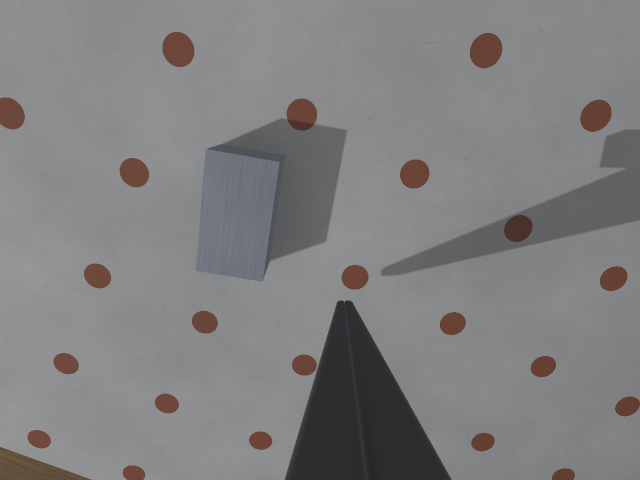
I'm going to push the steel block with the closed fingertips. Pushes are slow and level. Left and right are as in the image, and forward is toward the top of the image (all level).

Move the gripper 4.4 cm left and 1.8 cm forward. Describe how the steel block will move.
It slides, and turns clockwise by about 25° (seen from above).

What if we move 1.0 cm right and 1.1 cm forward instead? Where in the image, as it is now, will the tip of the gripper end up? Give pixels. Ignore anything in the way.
(369, 280)

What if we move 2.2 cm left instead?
(291, 303)
